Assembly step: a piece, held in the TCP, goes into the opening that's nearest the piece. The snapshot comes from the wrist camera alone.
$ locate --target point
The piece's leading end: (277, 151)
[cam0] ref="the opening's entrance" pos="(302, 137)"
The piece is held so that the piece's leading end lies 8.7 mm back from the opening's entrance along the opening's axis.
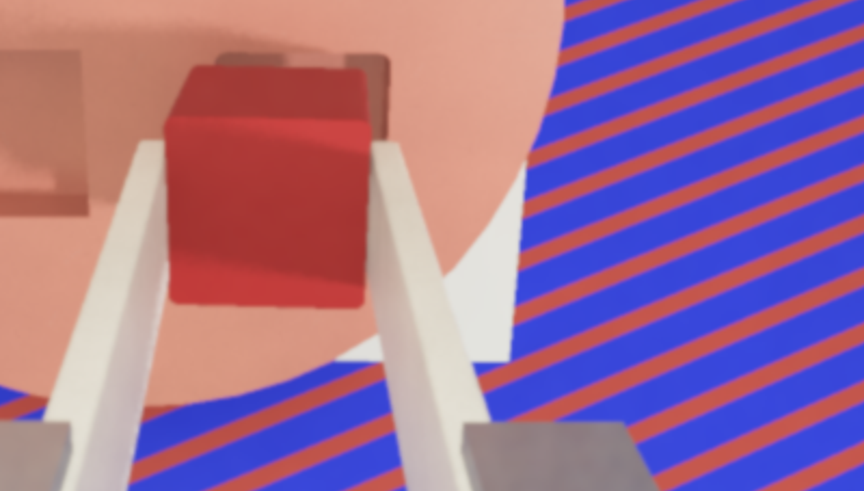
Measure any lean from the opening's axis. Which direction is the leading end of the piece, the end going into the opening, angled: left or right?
right
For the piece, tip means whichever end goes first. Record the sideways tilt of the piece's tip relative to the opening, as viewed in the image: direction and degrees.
Right, 3°
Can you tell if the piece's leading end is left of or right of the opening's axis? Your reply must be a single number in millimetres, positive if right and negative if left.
-5.1
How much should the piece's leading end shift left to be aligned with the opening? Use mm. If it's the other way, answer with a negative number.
-5.1
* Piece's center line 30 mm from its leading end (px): (268, 206)
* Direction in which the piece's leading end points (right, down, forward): [0.04, -0.35, 0.94]
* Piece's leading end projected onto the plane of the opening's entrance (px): (276, 137)
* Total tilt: 3°
